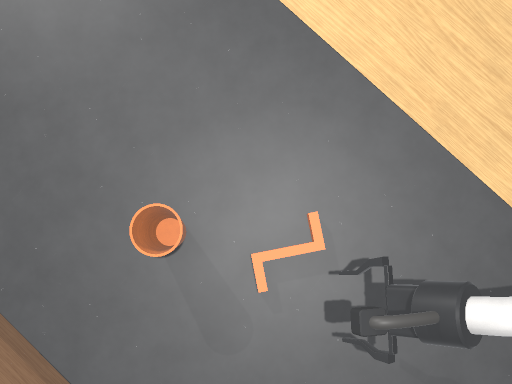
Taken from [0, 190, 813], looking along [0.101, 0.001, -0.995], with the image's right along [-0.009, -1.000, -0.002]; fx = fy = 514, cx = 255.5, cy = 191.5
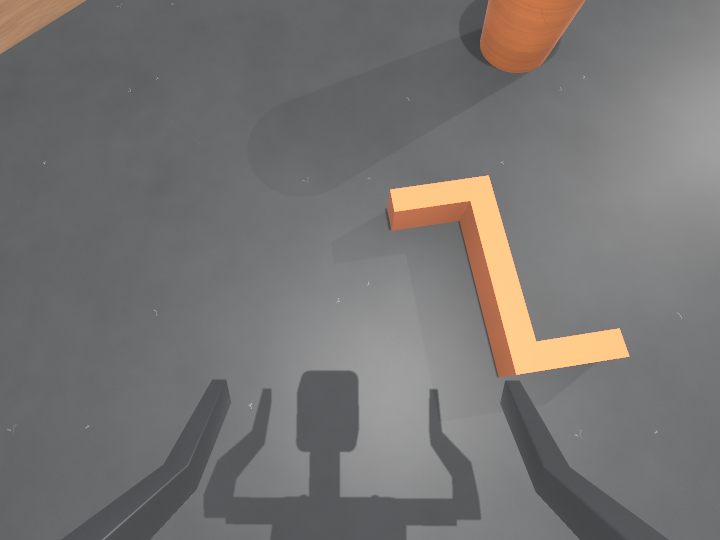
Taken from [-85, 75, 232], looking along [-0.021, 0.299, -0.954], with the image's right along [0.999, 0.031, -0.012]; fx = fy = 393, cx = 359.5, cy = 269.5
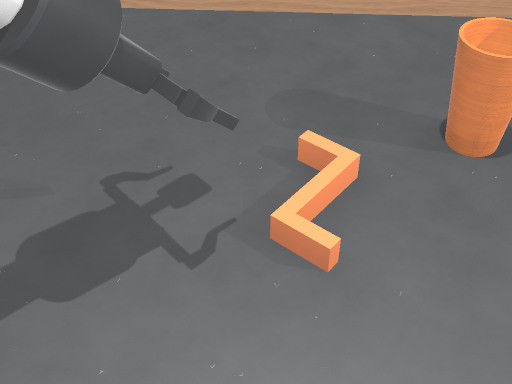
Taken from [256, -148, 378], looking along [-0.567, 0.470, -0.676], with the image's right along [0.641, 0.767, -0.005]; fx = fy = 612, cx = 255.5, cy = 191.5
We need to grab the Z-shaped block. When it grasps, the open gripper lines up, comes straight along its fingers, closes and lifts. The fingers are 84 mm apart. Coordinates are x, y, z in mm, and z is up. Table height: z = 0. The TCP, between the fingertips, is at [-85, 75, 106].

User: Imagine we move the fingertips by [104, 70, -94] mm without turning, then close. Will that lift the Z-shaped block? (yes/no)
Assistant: yes
